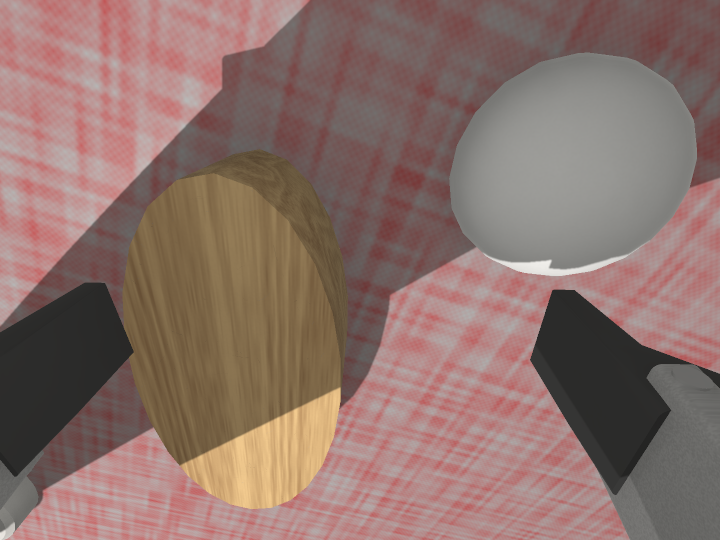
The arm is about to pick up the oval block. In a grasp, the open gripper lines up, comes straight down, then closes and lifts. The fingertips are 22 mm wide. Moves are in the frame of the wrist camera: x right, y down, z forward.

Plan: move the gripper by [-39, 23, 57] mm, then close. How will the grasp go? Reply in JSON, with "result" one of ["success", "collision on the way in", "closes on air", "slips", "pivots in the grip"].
{"result": "success"}

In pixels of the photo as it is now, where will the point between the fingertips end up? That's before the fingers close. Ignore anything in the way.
[248, 356]

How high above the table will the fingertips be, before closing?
18 mm

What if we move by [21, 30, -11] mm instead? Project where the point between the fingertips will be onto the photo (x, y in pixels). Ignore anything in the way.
[421, 474]

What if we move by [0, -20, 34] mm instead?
[336, 251]

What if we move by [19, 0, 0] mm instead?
[403, 323]

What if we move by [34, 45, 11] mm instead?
[451, 478]

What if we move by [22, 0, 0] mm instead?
[416, 323]

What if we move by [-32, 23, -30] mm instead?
[103, 499]
